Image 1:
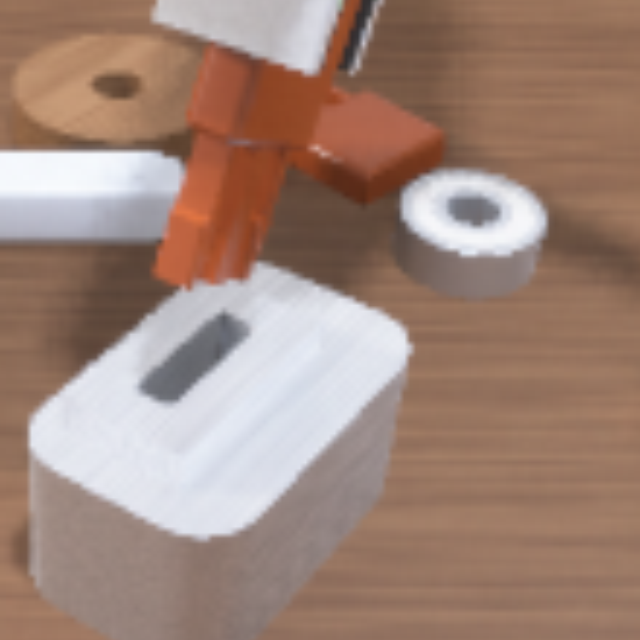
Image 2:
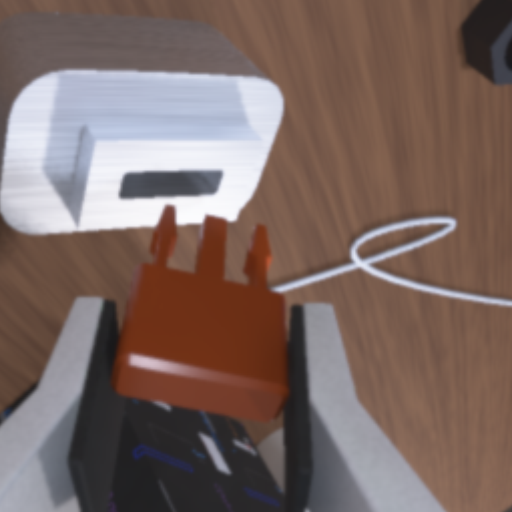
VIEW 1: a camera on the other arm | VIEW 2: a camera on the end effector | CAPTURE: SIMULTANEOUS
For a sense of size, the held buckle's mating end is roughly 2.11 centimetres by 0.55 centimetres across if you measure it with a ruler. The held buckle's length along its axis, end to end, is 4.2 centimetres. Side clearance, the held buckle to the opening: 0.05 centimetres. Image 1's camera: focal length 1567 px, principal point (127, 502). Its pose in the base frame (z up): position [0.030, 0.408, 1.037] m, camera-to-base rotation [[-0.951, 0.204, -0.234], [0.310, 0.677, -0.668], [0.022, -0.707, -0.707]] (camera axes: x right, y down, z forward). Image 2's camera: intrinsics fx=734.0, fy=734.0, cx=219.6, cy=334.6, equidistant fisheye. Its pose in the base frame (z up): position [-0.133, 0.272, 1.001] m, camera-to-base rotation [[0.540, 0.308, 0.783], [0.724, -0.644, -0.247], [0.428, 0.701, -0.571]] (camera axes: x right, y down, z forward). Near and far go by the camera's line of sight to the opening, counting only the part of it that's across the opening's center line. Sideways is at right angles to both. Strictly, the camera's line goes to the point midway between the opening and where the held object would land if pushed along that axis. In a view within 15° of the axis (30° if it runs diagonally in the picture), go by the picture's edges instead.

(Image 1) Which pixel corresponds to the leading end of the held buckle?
(201, 279)
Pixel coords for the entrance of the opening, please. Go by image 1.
(196, 357)
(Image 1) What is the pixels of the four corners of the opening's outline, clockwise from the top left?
(131, 388), (220, 310), (258, 327), (170, 408)
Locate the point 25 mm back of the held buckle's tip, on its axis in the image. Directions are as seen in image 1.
(262, 95)
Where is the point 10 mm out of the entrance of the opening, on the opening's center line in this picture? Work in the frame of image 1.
(200, 300)
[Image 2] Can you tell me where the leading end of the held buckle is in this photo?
(212, 226)
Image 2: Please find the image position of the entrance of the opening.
(172, 184)
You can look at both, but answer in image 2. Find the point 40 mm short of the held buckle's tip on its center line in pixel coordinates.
(199, 386)
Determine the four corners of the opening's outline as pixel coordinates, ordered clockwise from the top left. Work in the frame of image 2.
(123, 171), (225, 169), (216, 195), (116, 200)
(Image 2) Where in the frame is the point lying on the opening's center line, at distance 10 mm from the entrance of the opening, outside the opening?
(192, 214)
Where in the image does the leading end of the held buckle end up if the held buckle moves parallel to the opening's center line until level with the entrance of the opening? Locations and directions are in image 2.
(180, 179)
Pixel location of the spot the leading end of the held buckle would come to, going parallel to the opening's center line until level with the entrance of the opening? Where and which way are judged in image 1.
(195, 365)
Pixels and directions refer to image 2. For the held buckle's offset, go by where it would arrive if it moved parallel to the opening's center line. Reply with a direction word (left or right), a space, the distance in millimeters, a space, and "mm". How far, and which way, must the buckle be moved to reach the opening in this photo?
left 1.8 mm
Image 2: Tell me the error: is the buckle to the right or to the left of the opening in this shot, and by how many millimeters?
To the right, 1.8 millimeters
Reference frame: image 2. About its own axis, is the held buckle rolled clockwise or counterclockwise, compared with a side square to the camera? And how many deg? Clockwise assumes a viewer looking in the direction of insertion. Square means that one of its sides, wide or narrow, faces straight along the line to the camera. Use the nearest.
clockwise, 10 degrees
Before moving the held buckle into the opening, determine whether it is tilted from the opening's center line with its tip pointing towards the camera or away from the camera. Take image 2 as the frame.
away
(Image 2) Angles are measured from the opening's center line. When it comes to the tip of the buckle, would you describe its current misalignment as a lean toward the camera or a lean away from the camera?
Away
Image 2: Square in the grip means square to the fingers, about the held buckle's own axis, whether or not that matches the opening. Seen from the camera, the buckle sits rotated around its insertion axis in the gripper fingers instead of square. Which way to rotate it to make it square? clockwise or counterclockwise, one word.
counterclockwise
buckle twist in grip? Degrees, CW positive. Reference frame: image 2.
+14°
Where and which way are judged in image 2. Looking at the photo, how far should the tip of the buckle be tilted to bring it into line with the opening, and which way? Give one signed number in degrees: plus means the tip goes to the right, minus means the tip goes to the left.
-21°
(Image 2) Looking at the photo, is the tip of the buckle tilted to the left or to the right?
To the right.
